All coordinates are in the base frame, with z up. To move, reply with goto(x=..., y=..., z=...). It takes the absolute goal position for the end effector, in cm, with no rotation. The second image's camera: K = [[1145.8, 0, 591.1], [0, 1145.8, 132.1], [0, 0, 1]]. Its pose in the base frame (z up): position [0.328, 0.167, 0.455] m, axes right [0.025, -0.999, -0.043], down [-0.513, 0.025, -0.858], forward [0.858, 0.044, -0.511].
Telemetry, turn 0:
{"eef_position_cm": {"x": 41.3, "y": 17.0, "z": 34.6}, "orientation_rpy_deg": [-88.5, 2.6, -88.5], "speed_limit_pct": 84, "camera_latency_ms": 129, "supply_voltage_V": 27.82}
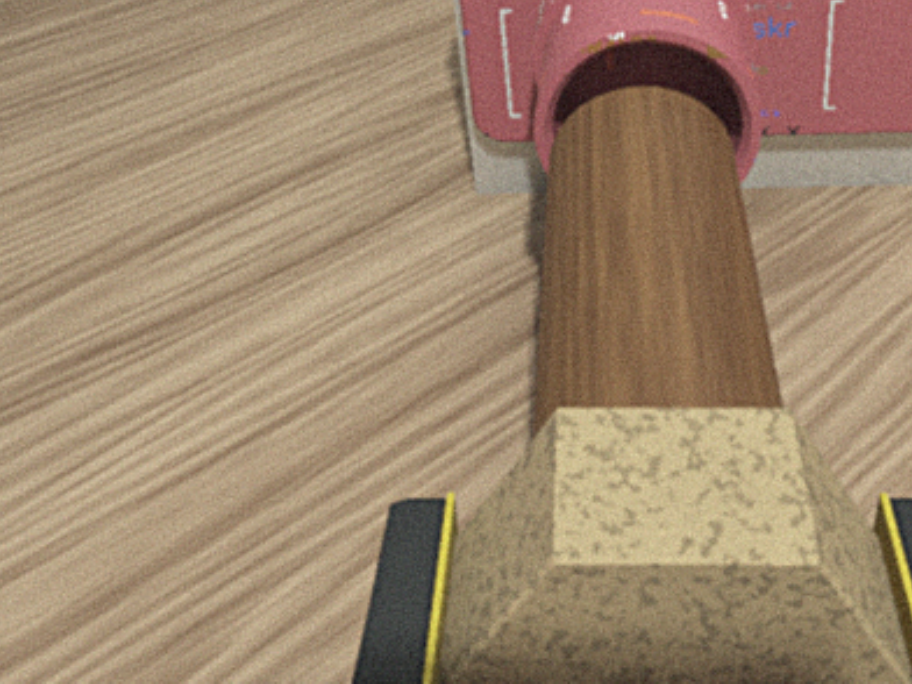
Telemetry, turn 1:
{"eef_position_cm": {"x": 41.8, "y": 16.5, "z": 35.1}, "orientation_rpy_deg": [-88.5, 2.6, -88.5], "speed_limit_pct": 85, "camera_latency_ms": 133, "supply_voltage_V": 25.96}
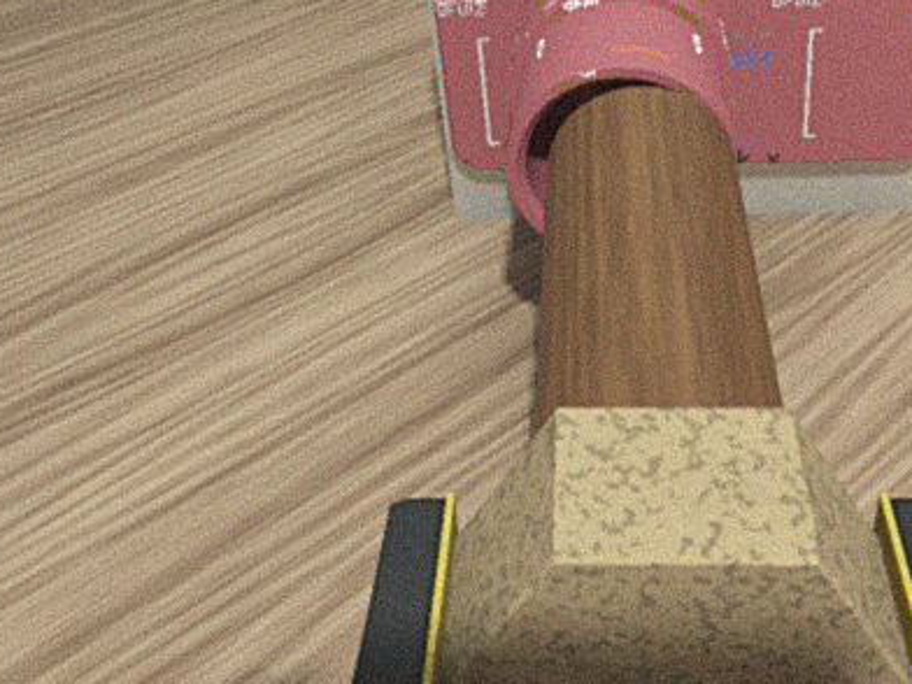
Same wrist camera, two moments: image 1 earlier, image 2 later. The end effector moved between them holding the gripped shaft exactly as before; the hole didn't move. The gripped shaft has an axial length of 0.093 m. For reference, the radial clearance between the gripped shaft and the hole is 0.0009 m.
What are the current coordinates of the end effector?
{"x": 41.8, "y": 16.5, "z": 35.1}

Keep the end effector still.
goto(x=41.8, y=16.5, z=35.1)

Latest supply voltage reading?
25.96 V

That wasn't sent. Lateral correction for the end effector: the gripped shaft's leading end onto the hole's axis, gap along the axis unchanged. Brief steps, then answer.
Now at {"x": 41.8, "y": 16.5, "z": 35.1}
Move by {"x": 0.0, "y": 0.4, "z": -0.3}
x: 41.8 + 0.0 = 41.8
y: 16.5 + 0.4 = 16.9
z: 35.1 - 0.3 = 34.8
So: goto(x=41.8, y=16.9, z=34.8)

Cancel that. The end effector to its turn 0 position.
goto(x=41.3, y=17.0, z=34.6)
